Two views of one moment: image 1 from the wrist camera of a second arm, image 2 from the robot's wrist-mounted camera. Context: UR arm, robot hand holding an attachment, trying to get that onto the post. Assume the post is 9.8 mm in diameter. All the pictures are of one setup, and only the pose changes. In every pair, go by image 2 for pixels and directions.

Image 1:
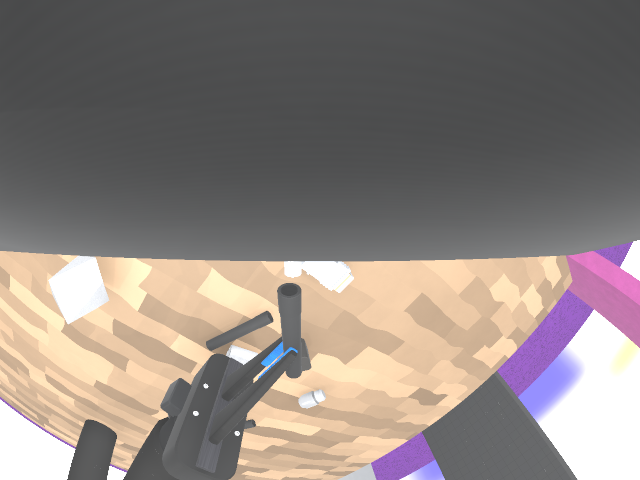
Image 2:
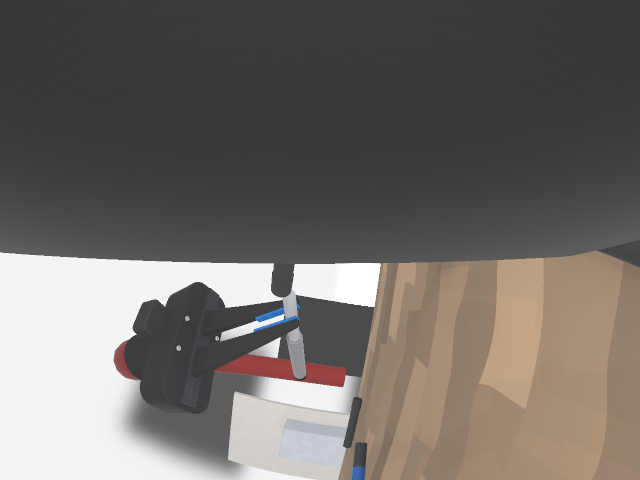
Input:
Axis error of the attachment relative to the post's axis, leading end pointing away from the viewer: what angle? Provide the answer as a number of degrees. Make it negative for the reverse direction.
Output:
2

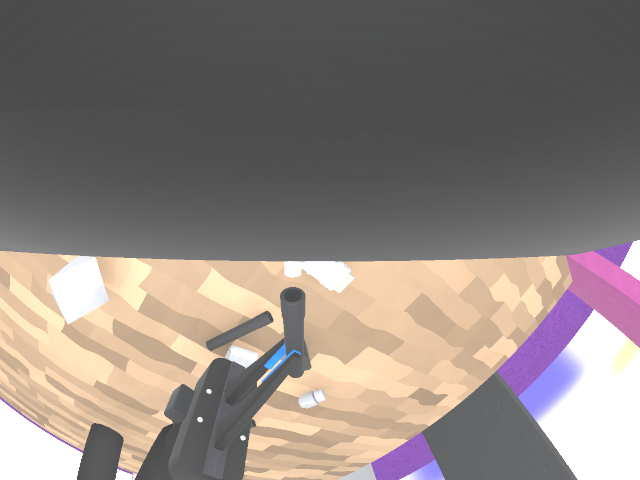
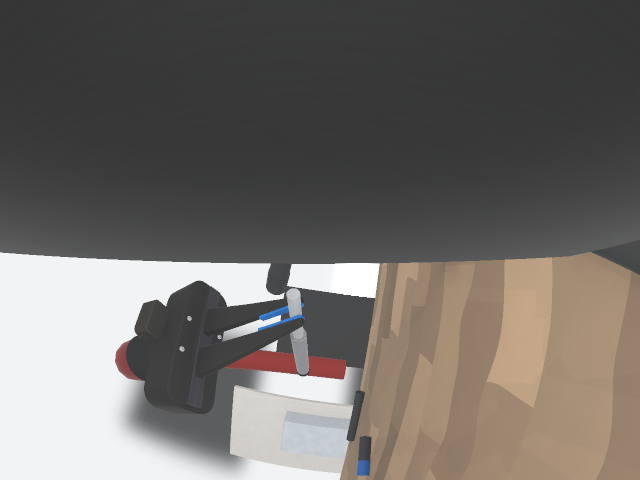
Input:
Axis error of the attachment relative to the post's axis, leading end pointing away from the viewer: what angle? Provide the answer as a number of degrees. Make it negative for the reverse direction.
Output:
3

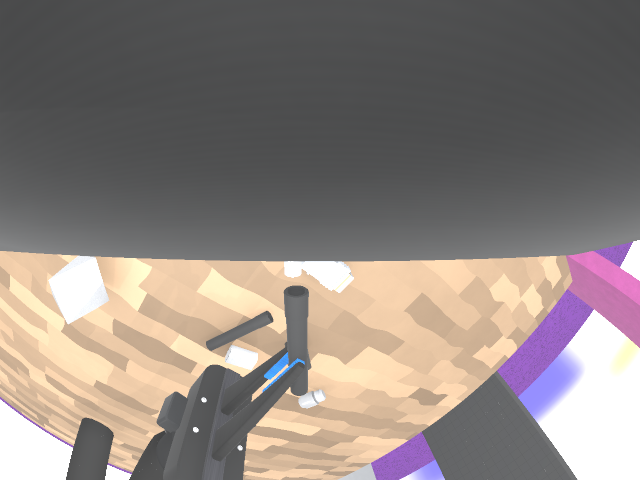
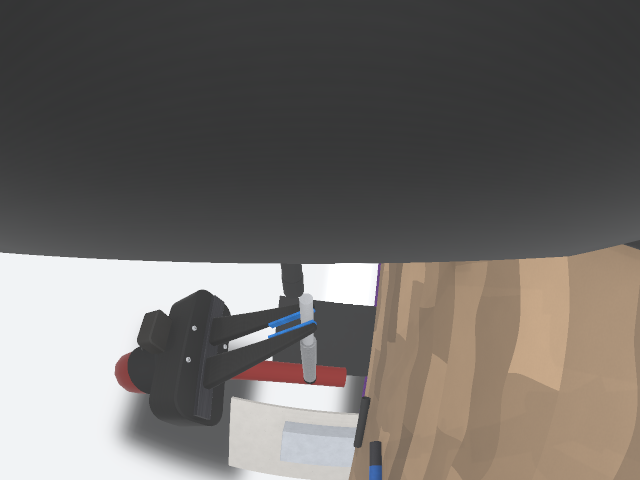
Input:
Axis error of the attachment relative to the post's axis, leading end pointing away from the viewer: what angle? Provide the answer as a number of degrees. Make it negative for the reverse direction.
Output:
0

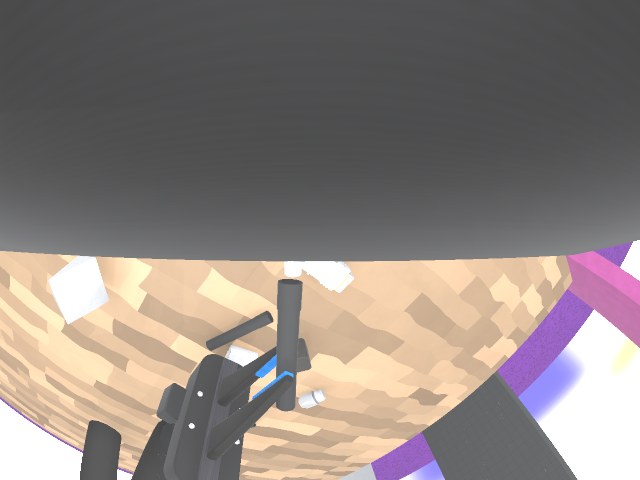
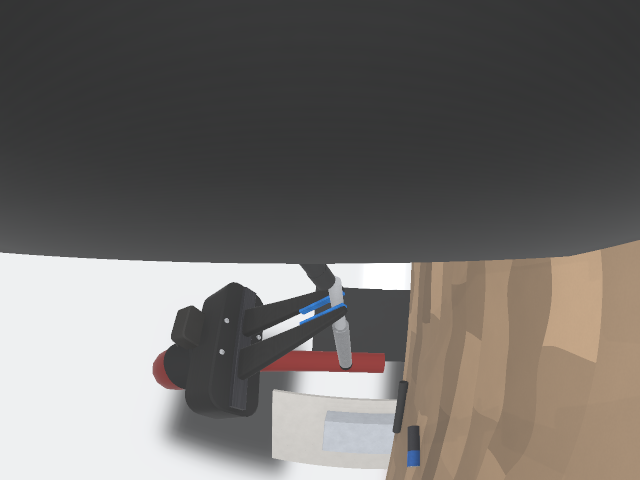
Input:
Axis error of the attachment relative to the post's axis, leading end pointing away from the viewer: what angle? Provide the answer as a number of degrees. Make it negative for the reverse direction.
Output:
2
